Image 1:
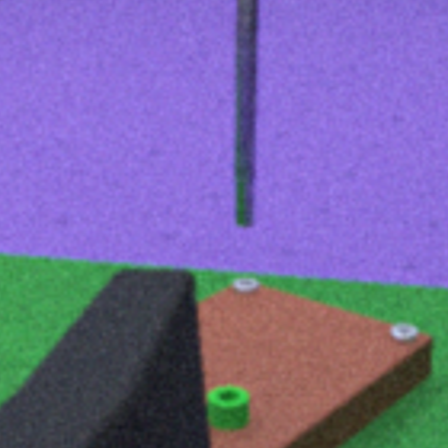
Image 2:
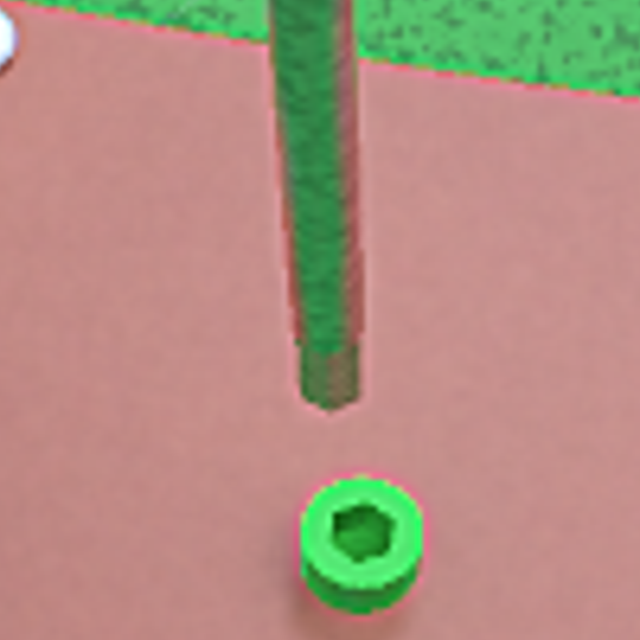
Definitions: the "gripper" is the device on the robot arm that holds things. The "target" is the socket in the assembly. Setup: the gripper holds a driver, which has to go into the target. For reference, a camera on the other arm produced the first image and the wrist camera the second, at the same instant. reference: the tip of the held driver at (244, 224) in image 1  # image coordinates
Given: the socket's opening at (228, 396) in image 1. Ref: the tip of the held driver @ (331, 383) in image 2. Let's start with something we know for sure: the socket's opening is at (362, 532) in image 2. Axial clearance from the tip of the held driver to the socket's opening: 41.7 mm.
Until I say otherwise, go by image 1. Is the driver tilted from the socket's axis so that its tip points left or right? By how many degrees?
0°
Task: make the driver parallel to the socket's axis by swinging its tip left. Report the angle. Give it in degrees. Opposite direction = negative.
0
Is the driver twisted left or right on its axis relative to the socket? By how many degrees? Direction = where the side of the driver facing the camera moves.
Can't tell exactly from this view: somewhere between 1° left and 27° right. A closer look or another angle would help.
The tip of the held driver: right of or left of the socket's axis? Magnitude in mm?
right, 3.5 mm
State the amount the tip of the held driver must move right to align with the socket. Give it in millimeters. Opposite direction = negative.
-3.5
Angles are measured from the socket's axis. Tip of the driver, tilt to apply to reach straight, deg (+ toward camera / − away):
3°
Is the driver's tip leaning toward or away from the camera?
It's leaning away from the camera.
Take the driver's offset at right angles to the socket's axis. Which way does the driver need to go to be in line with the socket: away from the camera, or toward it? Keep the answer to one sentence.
It needs to go away from the camera.
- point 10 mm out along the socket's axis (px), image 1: (228, 354)
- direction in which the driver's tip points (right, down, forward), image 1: [-0.07, 0.90, 0.43]
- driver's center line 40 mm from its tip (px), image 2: (315, 89)
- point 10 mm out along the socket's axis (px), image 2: (367, 483)
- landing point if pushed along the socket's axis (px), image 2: (317, 603)
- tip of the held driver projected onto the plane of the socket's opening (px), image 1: (245, 408)
